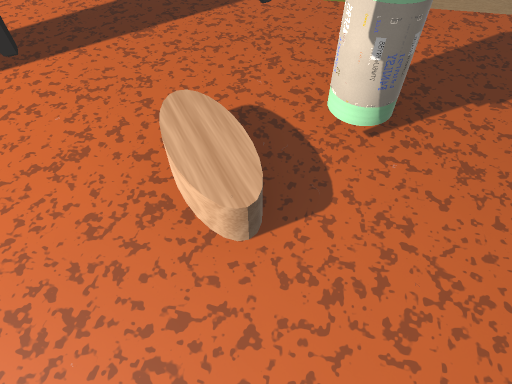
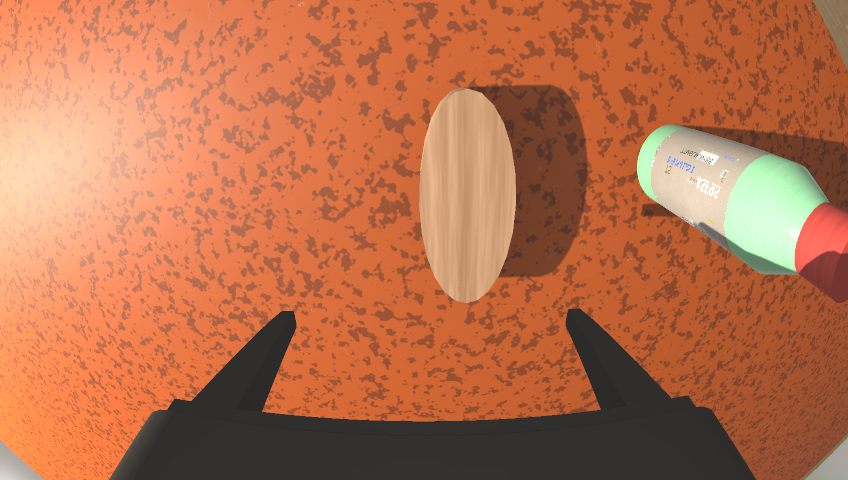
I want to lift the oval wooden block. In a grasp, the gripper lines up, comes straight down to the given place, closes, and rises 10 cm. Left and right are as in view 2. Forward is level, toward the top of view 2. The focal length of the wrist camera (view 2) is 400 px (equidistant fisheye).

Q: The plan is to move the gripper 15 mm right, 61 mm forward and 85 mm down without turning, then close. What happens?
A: It slips out as the fingers close.
